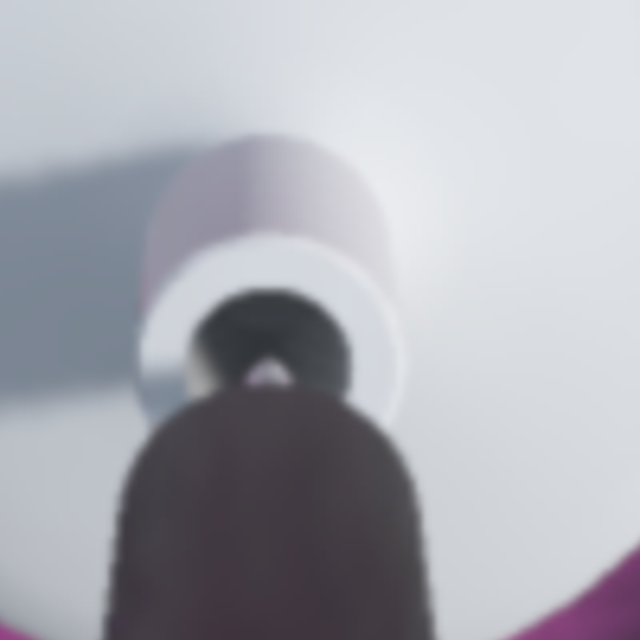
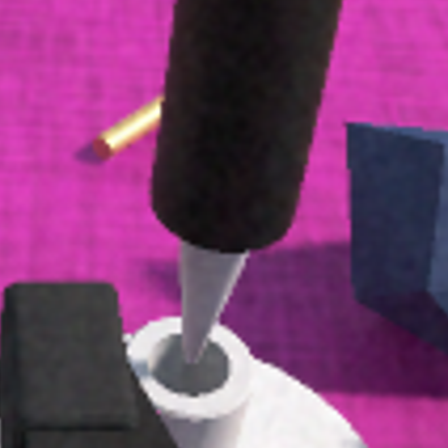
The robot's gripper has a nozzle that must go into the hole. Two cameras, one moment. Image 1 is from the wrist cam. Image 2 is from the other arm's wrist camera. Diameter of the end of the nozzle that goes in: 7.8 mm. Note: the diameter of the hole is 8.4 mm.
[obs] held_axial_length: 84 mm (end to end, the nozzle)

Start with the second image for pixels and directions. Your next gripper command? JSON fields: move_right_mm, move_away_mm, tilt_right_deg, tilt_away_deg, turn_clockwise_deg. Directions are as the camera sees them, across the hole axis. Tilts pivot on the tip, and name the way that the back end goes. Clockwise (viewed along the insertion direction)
{"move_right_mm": 0.0, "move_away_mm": 0.1, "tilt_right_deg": 0, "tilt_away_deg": 0, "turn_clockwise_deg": 0}
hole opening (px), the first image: (268, 367)
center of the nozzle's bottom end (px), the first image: (268, 376)
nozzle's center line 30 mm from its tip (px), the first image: (268, 606)
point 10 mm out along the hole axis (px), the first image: (268, 434)
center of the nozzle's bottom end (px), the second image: (190, 357)
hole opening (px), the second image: (189, 363)
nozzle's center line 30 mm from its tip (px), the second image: (237, 118)
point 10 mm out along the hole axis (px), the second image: (203, 293)
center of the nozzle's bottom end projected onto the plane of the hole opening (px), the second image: (189, 364)
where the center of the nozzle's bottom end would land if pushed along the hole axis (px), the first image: (268, 370)
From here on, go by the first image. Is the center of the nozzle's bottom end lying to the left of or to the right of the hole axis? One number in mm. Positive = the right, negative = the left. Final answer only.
0
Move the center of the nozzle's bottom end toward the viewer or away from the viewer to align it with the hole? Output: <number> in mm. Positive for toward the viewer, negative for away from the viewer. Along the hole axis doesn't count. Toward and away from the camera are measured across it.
0
